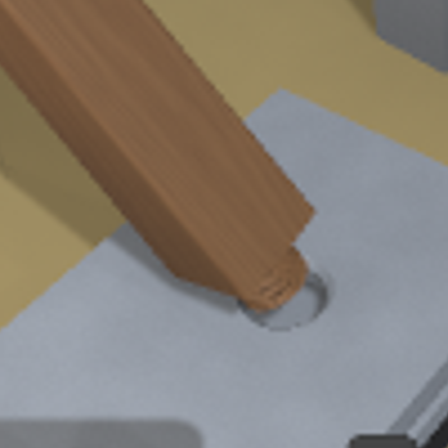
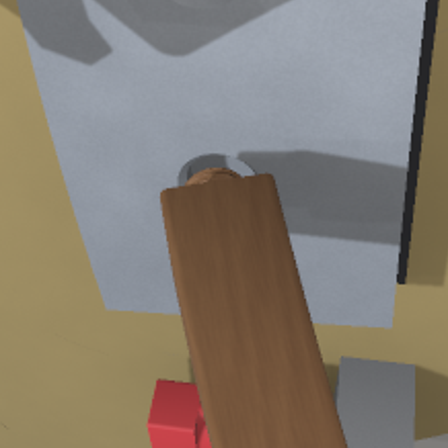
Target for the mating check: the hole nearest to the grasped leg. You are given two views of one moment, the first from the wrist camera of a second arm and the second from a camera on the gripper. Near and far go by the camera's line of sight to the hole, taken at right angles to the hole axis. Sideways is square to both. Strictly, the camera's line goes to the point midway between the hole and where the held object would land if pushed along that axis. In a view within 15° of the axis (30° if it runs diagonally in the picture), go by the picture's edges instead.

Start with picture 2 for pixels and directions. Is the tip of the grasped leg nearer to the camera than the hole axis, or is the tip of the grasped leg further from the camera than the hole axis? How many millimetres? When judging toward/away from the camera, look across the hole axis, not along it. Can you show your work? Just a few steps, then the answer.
Picture 2: tip at x=214, y=195, hole at x=220, y=187
Picture 1: tip at x=276, y=282, hole at x=285, y=291
Let g be the gap along the axis, d the offset away from picture 2's camera, and s the offset to the right in picture 2
s ≈ -0.9 mm
In picture 2 it looks 2.2 mm out along the axis: 0.71 g + 0.7 d = 2.2
In picture 1 it looks -1.5 mm across the axis (right is positive): 0.91 d - 0.42 s = -1.5
Solving: g = 5.1 mm, d = -2.1 mm
So: 2.1 mm nearer
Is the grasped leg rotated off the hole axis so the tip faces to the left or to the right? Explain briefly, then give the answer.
Tip at x=214, y=195
50 mm back along its center line: x=249, y=347
If it were straight, that would be at x=168, y=384
The difference has a component of 69.2 px to the right
At about 5.46 px/mm, that's 69.2 / 5.46 = 12.7 mm
Its tail end leans asin(12.7 / 50) = 15° that way, so its tip points to the left
So: left
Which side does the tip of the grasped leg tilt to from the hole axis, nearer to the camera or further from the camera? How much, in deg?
16° further
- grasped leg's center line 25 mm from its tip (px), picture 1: x=210, y=202
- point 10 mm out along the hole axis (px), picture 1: x=278, y=260
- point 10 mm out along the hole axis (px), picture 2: x=212, y=218
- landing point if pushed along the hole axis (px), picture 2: x=218, y=180
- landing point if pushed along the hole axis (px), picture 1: x=280, y=298
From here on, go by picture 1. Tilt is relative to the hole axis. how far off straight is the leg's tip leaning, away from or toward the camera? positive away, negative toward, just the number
-8°
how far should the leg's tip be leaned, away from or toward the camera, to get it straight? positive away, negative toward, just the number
+8°
